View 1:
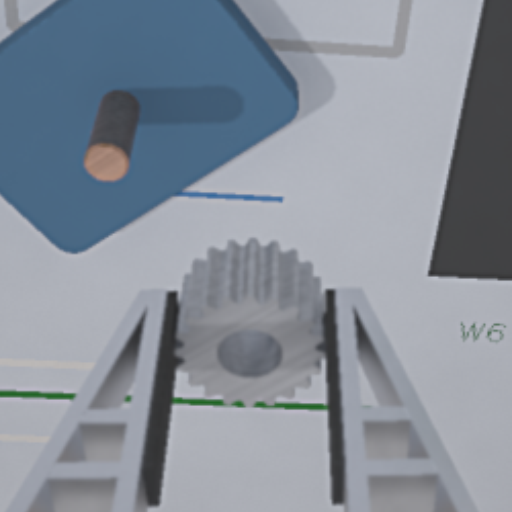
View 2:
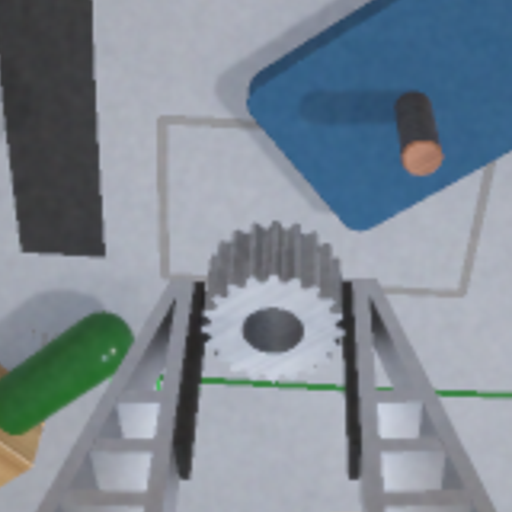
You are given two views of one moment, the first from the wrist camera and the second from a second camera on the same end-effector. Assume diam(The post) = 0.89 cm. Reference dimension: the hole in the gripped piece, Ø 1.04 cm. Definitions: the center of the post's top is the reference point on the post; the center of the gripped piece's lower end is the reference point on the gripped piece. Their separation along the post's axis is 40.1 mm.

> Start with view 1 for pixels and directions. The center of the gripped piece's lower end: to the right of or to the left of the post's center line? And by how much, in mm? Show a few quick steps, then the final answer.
Leading end at (252, 294), post at (106, 164)
Gap along the axis ≈ 40.1 mm
Pushed straight on, it lands at (256, 166)
Its miss has a component of 149.1 px right
Scale that way ≈ 5.05 px/mm
Offset = 149.1 / 5.05 = 29.5 mm
Final answer: right, 29.5 mm
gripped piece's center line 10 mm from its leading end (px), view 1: (250, 334)
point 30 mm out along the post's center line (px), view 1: (82, 255)
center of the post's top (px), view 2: (422, 159)
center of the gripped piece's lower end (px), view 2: (275, 275)
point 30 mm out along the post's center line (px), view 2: (436, 244)
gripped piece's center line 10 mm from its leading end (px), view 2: (273, 312)
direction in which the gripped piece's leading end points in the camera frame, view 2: [-0.01, -0.61, 0.79]
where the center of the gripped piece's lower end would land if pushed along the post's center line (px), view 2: (281, 155)

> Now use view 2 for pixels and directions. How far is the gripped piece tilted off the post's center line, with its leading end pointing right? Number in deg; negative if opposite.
0

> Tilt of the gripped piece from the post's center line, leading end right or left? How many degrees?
0°
